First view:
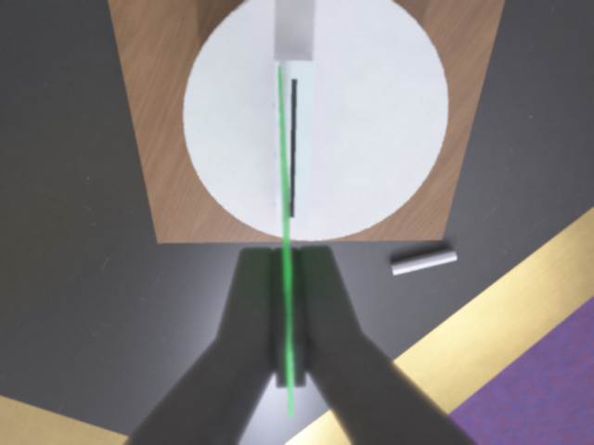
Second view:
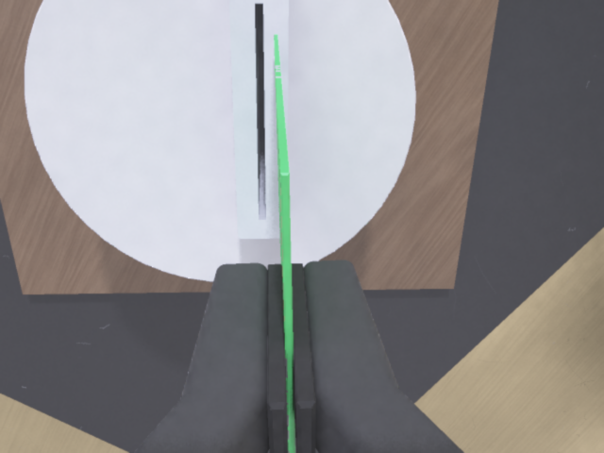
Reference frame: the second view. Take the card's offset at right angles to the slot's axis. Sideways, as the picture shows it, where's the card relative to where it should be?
Too far right
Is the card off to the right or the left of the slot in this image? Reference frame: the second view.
The right
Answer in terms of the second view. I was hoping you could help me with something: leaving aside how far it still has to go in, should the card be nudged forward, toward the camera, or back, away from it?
forward
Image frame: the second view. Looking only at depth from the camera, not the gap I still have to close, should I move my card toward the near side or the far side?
Toward the near side.
